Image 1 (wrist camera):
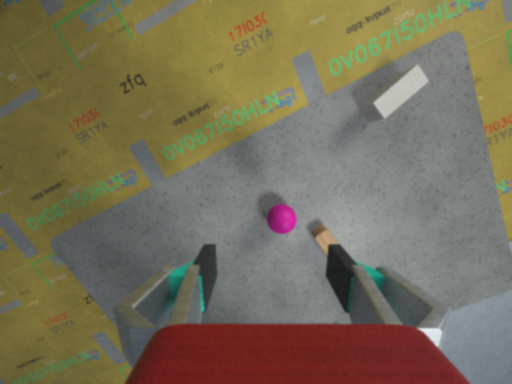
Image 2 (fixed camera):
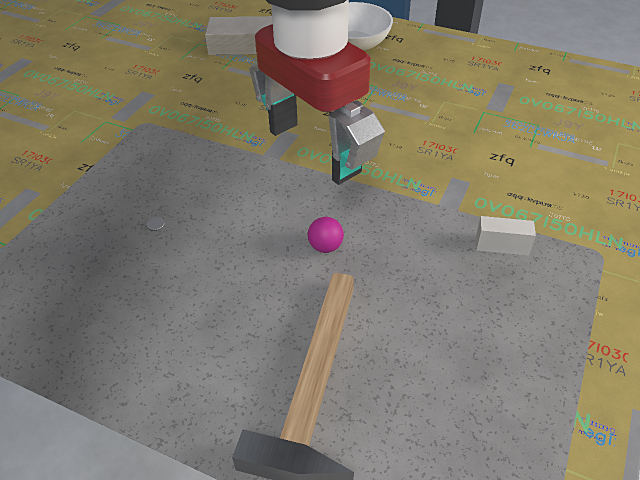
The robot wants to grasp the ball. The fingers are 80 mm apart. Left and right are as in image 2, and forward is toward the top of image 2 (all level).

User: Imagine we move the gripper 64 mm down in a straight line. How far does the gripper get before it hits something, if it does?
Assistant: All the way
